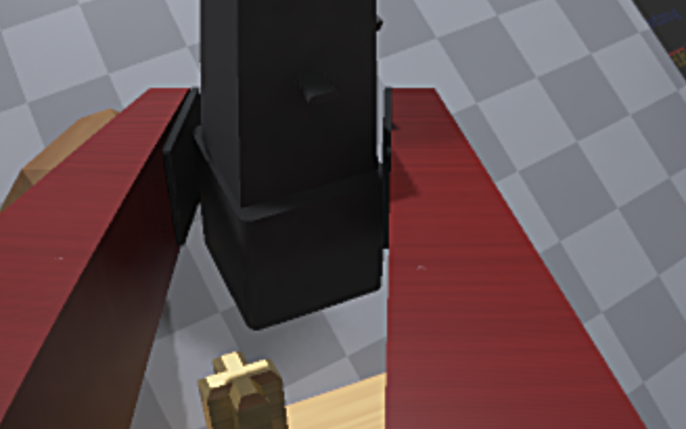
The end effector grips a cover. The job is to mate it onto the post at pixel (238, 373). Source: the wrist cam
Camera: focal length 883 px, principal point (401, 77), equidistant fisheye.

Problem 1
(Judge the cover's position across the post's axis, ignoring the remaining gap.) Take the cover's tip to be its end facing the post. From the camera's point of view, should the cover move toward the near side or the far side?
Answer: Toward the near side.

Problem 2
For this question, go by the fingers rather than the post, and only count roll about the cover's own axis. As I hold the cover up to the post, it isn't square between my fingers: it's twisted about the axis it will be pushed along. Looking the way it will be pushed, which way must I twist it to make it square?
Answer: Clockwise

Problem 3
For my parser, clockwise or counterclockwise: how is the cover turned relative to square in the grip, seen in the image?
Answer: counterclockwise

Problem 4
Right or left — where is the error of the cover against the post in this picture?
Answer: Right

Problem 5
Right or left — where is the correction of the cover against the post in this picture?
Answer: Left

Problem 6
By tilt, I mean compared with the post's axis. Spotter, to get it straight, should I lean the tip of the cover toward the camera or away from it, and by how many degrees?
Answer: Toward the camera, 9°

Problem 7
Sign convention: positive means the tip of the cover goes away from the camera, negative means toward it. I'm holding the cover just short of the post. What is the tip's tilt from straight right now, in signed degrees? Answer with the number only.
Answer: 9

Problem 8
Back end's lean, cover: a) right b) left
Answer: a
